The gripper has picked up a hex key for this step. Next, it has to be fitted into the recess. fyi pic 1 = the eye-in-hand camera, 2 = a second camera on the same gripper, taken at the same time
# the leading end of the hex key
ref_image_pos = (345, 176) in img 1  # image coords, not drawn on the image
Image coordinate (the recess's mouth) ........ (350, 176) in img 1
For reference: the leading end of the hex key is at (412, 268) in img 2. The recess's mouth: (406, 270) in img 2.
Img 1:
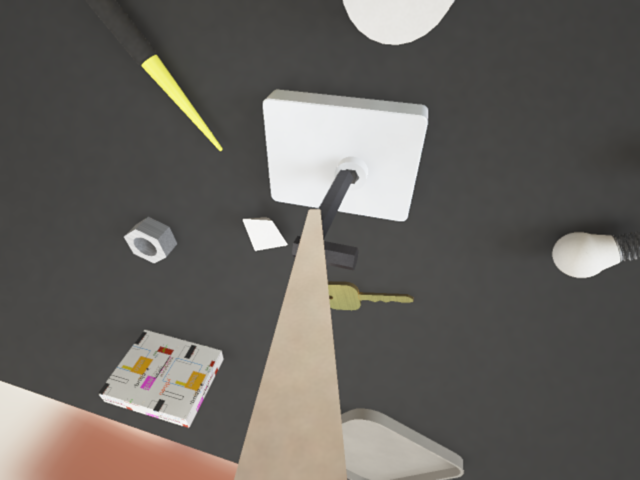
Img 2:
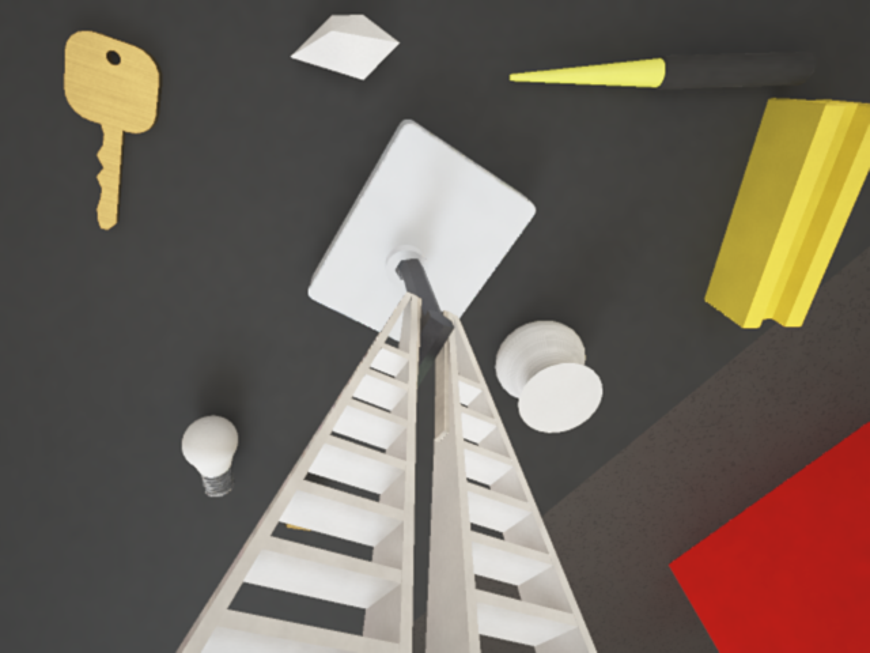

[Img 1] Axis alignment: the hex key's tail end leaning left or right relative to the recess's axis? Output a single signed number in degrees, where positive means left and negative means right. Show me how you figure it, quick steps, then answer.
Tip at (345, 176)
30 mm back along its center line: (323, 216)
If it were straight, that would be at (329, 217)
The difference has a component of 5.6 px left
At about 2.66 px/mm, that's 5.6 / 2.66 = 2.1 mm
Its tail end leans asin(2.1 / 30) = 4° that way, so its tip points right
Final answer: 4
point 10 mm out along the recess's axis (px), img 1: (345, 189)
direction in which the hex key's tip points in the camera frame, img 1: [0.31, -0.61, 0.73]
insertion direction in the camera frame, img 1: [0.24, -0.62, 0.74]
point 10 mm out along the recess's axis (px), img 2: (408, 282)
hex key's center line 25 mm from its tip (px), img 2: (421, 295)
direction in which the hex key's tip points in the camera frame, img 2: [-0.16, -0.40, 0.90]
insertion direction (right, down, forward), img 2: [-0.12, -0.46, 0.88]
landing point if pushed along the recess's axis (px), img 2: (411, 266)
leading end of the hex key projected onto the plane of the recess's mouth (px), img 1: (345, 174)
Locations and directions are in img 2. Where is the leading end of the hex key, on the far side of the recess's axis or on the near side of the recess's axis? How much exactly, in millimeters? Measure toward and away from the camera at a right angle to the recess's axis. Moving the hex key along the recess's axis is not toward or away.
1.1 mm to the near side
